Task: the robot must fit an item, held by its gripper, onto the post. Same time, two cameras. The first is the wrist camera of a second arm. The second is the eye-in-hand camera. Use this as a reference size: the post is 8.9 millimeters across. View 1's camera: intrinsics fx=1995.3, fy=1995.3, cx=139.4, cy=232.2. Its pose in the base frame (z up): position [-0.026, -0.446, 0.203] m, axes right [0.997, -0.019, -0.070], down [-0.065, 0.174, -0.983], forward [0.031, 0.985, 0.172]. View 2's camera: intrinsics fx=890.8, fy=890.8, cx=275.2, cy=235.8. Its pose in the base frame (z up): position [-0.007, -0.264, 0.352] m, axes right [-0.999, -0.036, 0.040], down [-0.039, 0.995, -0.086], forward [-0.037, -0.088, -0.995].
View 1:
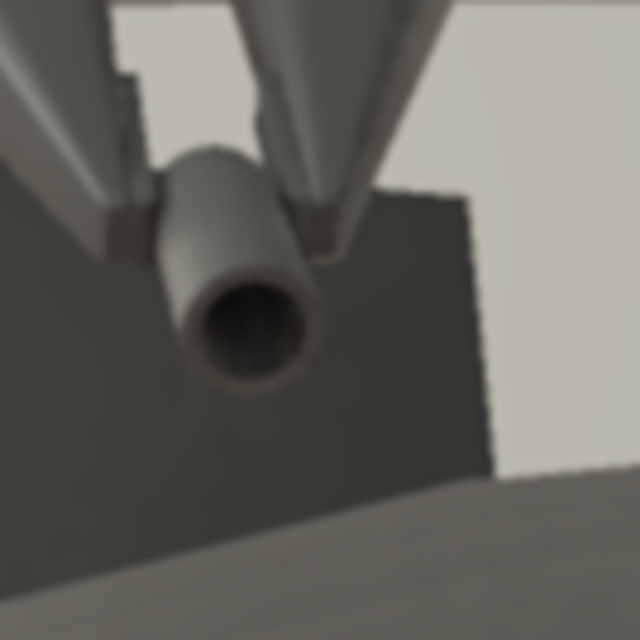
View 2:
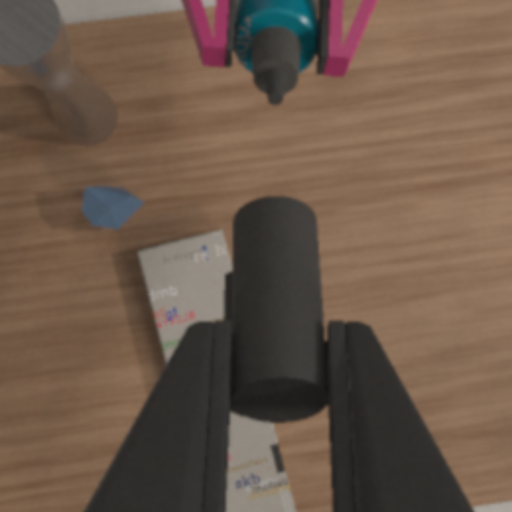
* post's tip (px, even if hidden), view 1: [296, 547]
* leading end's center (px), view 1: [252, 330]
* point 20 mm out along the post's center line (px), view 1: [265, 399]
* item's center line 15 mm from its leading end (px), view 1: [229, 260]
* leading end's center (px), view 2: [274, 221]
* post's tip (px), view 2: [275, 99]
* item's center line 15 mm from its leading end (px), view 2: [277, 307]
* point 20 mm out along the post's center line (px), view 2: [274, 181]
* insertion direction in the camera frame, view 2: [0.00, -0.74, 0.67]
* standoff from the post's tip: 29.4 mm
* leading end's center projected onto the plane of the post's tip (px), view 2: [275, 94]
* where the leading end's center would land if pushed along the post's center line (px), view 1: [296, 535]
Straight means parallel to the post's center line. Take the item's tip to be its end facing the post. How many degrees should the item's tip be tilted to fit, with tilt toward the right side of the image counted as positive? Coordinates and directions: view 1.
-3°
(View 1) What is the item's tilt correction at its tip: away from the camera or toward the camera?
The tip needs 4° away from the camera.
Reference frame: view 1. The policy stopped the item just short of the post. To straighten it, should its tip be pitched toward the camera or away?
Its tip should be pitched away from the camera.
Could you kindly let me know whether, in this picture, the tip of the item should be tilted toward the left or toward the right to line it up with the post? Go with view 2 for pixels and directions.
The tip should be tilted toward the right.
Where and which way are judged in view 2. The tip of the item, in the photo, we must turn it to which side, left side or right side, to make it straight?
right
